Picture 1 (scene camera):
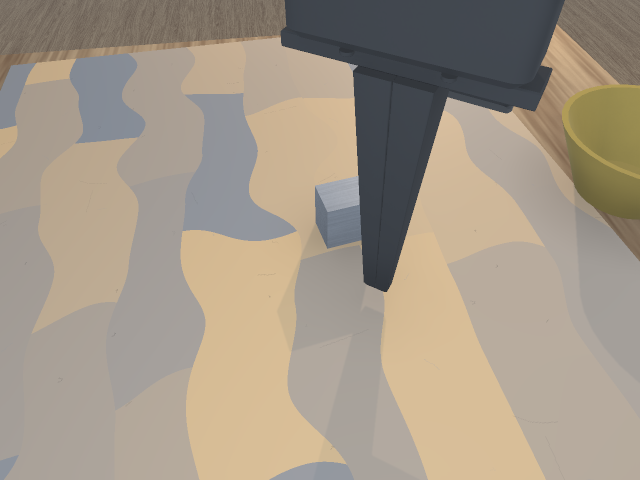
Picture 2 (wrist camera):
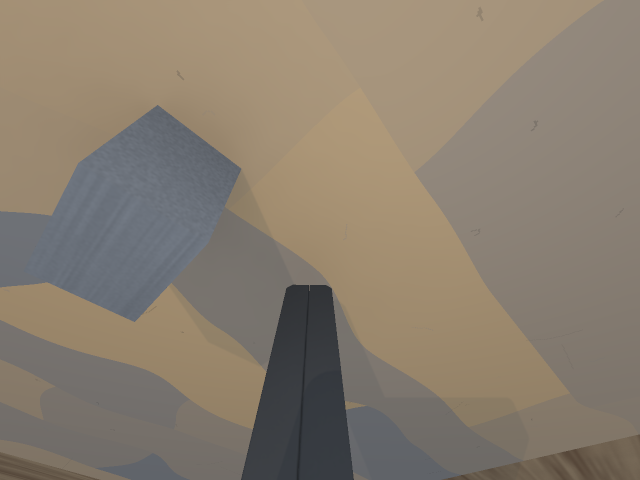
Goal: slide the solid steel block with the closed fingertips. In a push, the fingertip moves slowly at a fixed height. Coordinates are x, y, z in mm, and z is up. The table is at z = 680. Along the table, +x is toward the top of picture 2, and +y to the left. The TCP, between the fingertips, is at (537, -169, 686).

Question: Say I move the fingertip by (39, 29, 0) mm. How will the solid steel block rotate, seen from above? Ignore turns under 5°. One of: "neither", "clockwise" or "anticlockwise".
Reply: anticlockwise
